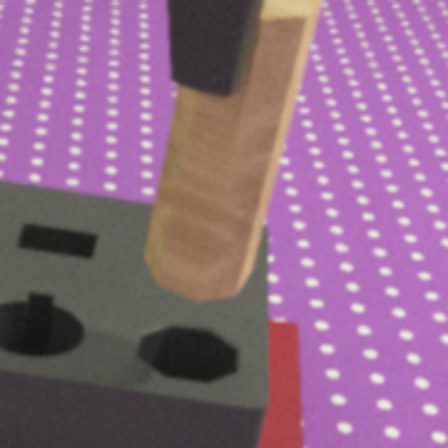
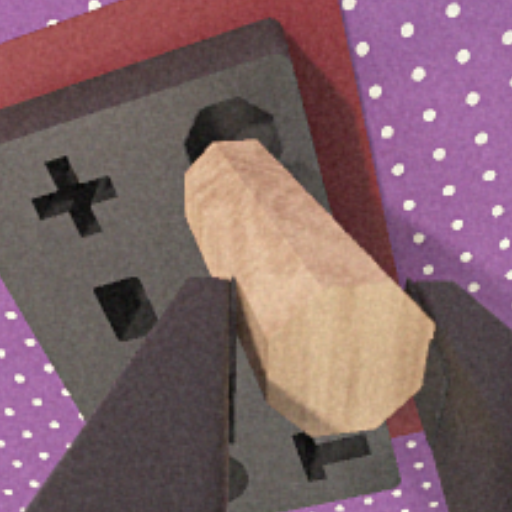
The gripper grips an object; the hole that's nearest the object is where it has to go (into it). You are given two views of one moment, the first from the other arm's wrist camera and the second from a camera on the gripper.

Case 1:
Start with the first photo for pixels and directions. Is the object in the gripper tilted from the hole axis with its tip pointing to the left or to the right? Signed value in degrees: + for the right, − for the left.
-2
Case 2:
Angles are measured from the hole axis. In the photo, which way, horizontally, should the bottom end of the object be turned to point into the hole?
Right
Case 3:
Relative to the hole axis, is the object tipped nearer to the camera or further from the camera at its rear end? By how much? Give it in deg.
nearer, 13°
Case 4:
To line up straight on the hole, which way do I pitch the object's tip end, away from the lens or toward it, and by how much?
Toward the lens, 13°
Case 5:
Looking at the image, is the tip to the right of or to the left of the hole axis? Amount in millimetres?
left, 1.5 mm
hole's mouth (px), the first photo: (188, 351)
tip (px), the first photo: (197, 264)
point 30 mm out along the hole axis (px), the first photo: (208, 241)
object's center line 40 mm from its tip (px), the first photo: (229, 126)
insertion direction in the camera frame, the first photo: [-0.15, 0.89, 0.43]
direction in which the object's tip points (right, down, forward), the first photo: [-0.17, 0.76, 0.62]
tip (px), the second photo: (235, 192)
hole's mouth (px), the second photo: (233, 148)
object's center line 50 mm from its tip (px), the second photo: (296, 283)
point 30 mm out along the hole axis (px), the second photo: (233, 197)
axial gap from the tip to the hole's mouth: 23.7 mm
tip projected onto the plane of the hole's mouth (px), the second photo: (235, 153)
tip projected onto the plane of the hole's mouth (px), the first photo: (182, 350)
